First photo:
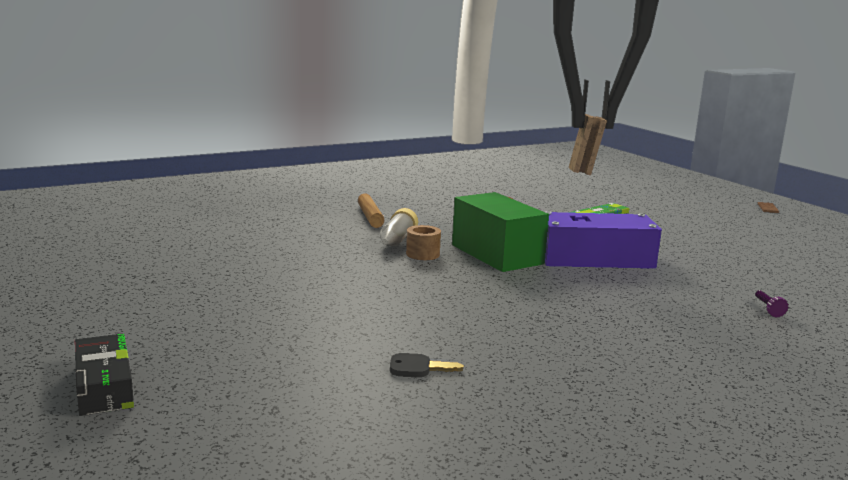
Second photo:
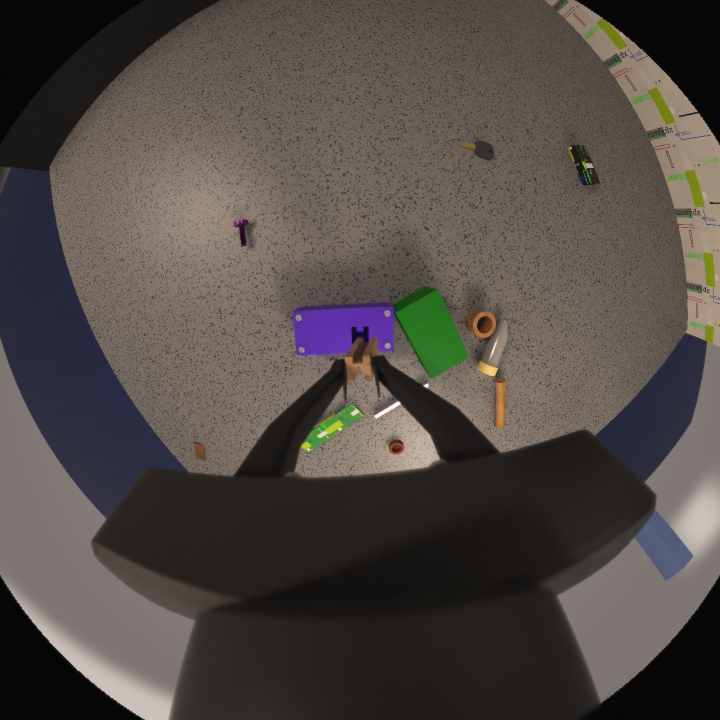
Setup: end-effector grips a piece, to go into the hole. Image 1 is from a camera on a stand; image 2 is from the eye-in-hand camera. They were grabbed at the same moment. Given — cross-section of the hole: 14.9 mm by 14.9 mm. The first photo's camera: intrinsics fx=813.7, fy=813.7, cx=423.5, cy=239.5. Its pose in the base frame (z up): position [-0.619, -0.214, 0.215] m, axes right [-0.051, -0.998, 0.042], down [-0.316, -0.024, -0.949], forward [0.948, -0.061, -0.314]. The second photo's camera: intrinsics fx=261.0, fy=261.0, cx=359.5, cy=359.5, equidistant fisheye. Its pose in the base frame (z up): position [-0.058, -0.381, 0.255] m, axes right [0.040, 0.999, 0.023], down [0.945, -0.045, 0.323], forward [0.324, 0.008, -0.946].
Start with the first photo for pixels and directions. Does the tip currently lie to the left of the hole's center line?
yes
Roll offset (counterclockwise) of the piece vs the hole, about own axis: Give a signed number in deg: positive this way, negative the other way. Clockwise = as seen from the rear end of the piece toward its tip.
+3
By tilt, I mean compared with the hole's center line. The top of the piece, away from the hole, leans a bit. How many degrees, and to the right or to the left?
10° to the right
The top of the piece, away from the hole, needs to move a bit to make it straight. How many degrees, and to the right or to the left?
10° to the left
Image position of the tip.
[579, 171]
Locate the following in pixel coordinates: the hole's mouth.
[580, 218]
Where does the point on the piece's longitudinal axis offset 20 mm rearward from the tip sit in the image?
[586, 146]
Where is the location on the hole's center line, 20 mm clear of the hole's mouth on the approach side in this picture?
[583, 194]
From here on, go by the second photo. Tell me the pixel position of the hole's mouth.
[360, 335]
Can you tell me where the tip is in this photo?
[367, 347]
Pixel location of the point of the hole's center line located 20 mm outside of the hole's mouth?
[360, 340]
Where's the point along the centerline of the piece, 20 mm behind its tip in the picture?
[364, 355]
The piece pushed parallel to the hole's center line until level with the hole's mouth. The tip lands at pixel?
[365, 335]
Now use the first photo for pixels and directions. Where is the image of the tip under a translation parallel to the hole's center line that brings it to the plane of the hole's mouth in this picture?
[574, 218]
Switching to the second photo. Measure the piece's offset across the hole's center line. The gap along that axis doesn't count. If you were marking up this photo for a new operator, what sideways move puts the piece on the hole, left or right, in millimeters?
Left, 4.6 mm
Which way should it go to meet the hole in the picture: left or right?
Left
